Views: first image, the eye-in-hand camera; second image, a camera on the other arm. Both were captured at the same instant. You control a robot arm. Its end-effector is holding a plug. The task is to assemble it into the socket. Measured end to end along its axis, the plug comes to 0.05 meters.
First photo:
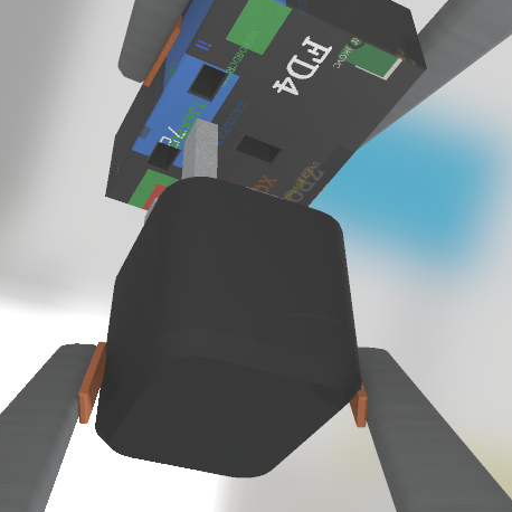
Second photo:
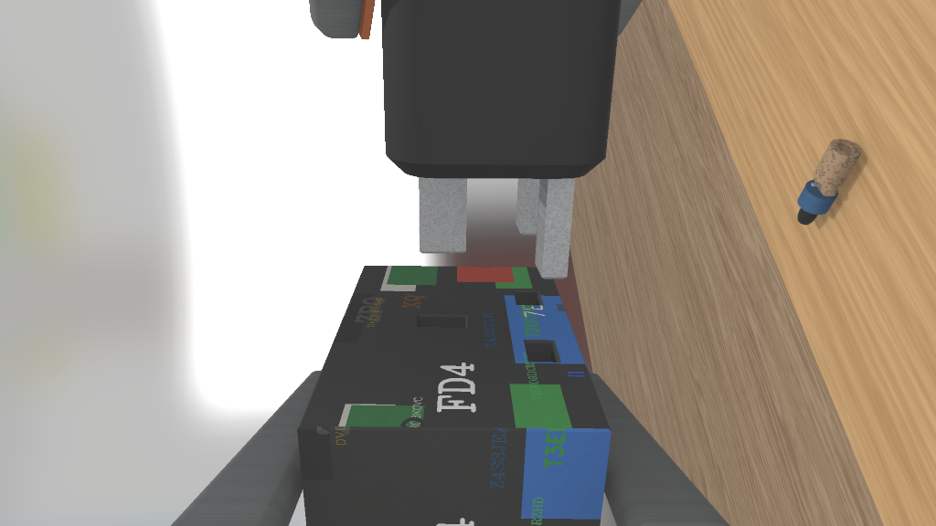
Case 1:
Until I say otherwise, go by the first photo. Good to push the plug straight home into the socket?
Not yet. Twist the plug 3.2° clockwise, as seen from its back end. Then guide it straight in.
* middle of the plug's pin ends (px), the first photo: [225, 186]
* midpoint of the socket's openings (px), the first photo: [226, 138]
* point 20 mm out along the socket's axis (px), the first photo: [225, 209]
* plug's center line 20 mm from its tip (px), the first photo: [224, 267]
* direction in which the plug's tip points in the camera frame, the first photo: [0.01, -0.73, 0.68]
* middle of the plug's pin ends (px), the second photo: [484, 250]
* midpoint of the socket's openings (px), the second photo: [482, 320]
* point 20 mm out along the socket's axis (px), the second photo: [486, 216]
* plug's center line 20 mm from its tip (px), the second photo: [488, 135]
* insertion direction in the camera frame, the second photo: [-0.02, 0.93, 0.35]
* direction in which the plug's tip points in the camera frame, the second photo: [-0.02, 0.93, 0.35]
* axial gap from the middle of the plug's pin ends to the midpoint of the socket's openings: 14 mm
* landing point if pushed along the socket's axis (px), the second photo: [482, 320]
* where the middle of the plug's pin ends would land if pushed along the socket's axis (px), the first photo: [225, 138]
